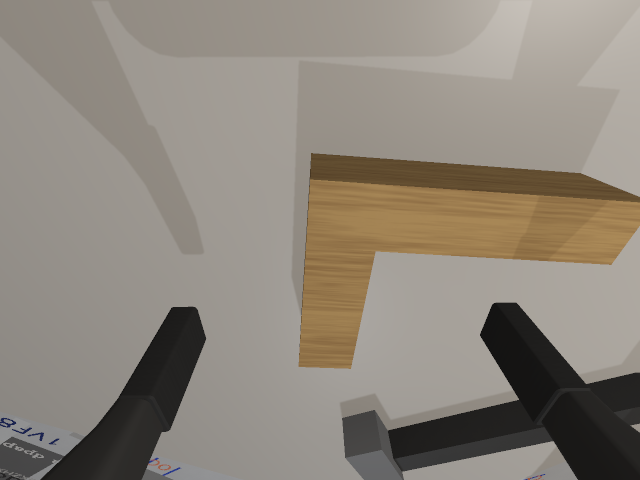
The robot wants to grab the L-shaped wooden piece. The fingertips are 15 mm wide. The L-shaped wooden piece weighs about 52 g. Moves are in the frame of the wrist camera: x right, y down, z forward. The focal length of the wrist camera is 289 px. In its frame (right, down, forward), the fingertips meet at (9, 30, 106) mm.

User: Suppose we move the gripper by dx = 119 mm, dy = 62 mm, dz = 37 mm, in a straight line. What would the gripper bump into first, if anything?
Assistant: The L-shaped wooden piece

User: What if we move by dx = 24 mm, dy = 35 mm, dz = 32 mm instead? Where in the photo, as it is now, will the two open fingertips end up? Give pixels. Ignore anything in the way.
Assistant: (280, 376) and (496, 372)
